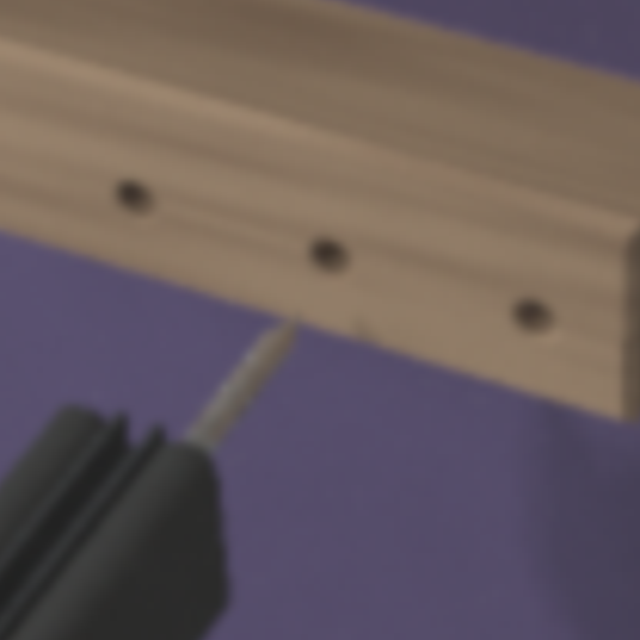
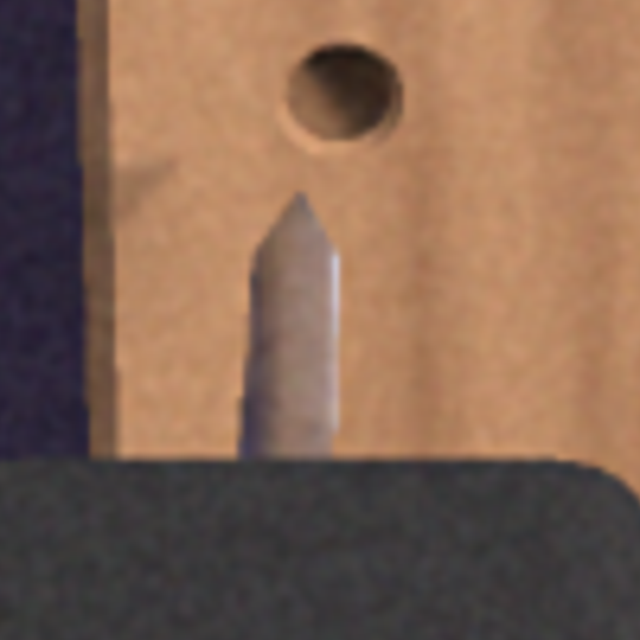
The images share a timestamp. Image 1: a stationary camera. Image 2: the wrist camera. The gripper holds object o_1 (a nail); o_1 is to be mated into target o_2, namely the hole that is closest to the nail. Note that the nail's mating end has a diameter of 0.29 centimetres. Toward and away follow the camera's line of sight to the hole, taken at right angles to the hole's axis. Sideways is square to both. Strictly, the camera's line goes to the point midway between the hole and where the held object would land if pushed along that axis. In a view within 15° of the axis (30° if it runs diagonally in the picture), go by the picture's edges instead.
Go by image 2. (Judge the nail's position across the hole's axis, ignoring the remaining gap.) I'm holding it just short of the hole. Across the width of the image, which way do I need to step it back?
To the right.
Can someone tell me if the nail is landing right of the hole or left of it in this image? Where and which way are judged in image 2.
It's landing left of it.
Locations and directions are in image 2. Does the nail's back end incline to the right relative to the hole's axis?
no
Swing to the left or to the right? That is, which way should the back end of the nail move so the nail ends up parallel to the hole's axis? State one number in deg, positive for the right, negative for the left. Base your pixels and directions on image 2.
+2
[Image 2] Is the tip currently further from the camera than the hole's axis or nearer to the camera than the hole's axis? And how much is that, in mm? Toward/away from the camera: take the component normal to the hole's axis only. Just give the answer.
0 mm
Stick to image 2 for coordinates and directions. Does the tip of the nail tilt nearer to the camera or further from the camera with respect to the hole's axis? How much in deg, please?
2° further
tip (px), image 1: [299, 315]
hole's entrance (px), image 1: [330, 260]
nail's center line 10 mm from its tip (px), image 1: [244, 387]
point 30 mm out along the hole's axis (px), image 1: [169, 468]
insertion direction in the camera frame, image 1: [0.48, -0.64, 0.60]
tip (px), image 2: [299, 198]
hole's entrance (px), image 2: [339, 100]
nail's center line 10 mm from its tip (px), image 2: [290, 362]
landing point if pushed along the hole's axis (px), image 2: [296, 102]
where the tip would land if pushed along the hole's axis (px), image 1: [331, 273]
